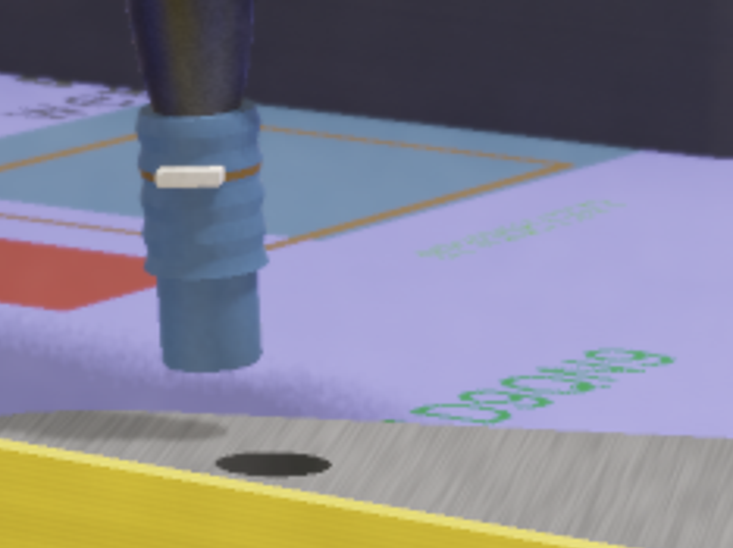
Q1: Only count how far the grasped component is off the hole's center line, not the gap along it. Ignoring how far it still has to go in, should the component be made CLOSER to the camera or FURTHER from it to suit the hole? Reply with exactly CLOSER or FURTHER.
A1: CLOSER
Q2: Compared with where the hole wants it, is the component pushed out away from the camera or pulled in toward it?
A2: Pushed out
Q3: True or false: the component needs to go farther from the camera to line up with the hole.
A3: False
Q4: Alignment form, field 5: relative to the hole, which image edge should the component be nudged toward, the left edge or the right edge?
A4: Right edge
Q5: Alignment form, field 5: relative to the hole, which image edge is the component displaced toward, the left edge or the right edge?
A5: Left edge
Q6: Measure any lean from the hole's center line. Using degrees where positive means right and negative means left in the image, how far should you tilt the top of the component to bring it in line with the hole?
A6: 4.5°
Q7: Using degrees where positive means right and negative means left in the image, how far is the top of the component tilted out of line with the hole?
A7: -4.5°
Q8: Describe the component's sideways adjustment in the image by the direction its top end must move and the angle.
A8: Right, 4.5°
